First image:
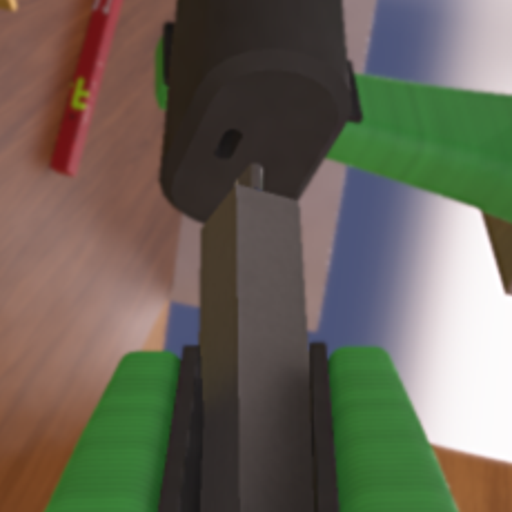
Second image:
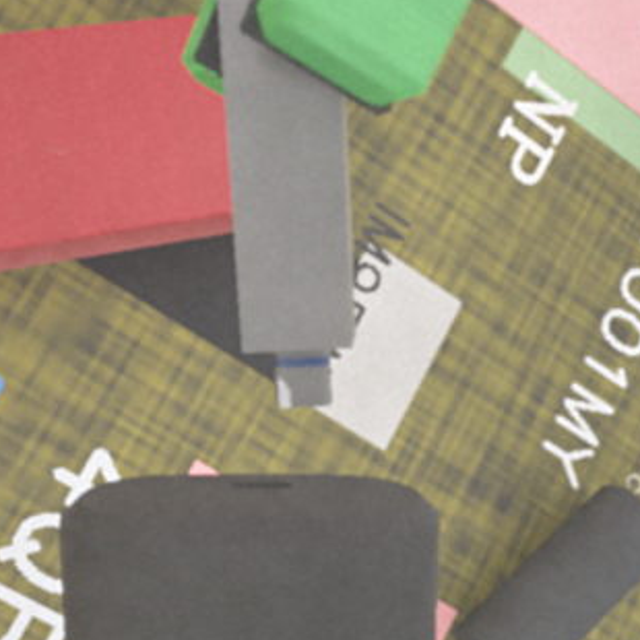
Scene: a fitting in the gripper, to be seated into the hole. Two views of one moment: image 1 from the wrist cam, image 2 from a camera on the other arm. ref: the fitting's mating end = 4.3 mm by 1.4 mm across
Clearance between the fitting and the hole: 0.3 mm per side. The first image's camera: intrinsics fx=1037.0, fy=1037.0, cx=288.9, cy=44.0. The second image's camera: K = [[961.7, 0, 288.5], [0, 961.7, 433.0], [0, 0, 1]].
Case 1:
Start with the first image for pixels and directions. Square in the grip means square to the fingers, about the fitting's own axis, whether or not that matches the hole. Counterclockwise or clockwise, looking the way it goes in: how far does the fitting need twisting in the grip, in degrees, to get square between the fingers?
counterclockwise, 28 degrees
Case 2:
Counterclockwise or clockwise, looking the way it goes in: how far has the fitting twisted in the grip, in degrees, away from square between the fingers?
clockwise, 28 degrees
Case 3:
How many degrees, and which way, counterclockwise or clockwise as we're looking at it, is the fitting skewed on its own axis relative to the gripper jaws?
28 degrees clockwise
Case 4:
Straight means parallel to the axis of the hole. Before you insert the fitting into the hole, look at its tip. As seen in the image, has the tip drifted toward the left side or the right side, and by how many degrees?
The left side, 2 degrees
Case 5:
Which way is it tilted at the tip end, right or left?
left
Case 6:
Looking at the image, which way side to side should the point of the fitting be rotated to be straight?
Right
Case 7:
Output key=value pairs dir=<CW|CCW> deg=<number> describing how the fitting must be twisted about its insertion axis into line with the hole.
dir=CCW deg=6
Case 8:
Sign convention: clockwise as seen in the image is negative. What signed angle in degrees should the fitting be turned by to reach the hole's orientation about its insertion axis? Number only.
6
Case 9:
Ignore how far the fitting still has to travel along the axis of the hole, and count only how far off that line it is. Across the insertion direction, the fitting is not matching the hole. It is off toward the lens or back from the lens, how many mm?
Toward the lens, 2.9 mm.
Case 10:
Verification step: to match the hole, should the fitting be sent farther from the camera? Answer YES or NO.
YES
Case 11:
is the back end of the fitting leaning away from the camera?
yes
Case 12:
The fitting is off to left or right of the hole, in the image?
Right
